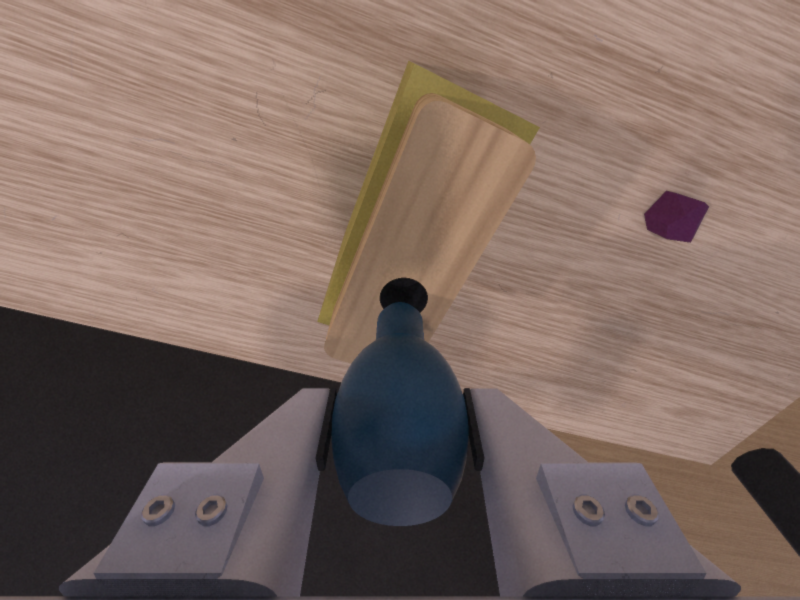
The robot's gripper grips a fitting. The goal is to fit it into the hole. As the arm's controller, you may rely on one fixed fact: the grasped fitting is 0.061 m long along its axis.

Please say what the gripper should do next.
Move the fitting 1.3 mm to the right and 2.6 mm nearer to the camera. Then guide it straight in.
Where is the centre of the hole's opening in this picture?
(403, 298)
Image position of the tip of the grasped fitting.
(400, 316)
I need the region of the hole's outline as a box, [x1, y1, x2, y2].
[379, 277, 427, 318]
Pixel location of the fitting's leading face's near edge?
(399, 302)
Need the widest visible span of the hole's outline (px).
48 px
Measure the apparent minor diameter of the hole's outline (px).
40 px
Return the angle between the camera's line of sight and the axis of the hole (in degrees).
33°
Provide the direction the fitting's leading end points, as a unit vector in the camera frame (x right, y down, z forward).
[0.00, -0.55, 0.84]
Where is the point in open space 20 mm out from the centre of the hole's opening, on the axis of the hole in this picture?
(404, 335)
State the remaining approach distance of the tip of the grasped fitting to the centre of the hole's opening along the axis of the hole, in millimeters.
6.9 mm
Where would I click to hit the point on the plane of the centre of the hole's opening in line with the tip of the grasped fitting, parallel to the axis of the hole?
(400, 304)
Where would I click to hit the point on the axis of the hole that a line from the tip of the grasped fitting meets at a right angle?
(403, 310)
